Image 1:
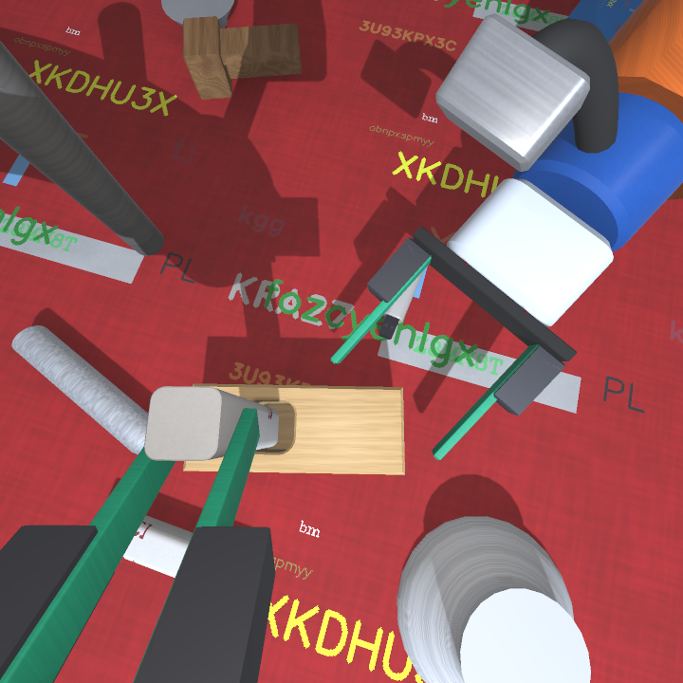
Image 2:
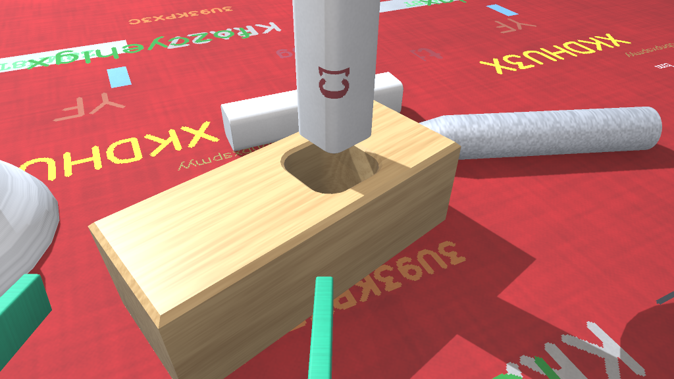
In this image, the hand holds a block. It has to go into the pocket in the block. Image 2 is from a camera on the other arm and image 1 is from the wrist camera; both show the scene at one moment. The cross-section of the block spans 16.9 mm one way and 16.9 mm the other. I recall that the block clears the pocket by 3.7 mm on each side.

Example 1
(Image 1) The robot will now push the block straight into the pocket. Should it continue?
Yes. It's lined up and straight, so guide it straight in.
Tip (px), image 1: (259, 427)
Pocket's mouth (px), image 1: (268, 425)
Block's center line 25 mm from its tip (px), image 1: (245, 426)
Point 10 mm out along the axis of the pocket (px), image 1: (264, 425)
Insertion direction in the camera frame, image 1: [0.00, 0.24, 0.97]
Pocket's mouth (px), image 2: (331, 161)
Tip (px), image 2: (335, 133)
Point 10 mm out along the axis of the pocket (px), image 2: (331, 133)
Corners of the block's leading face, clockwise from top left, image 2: (294, 132), (337, 113), (375, 135), (332, 157)
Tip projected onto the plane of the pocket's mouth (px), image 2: (334, 157)
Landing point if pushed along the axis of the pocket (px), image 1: (263, 427)
